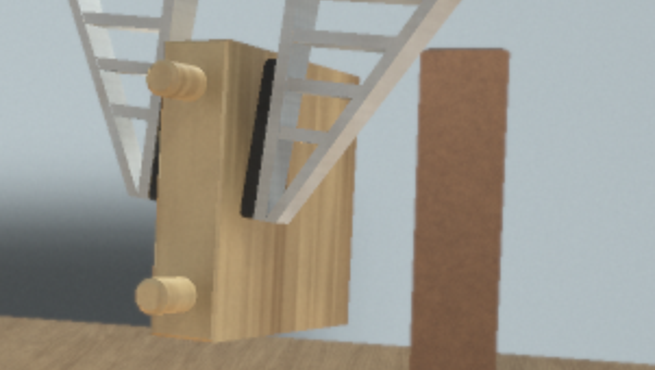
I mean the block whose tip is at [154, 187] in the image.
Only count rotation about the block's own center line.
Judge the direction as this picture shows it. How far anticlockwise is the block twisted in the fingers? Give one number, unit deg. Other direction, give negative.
7
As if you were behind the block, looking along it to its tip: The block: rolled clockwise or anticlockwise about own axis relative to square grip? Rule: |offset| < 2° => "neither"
Clockwise
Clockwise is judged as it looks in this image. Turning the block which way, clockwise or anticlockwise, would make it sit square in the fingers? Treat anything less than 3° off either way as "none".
Clockwise
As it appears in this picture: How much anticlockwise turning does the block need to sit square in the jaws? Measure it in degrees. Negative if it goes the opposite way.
-7
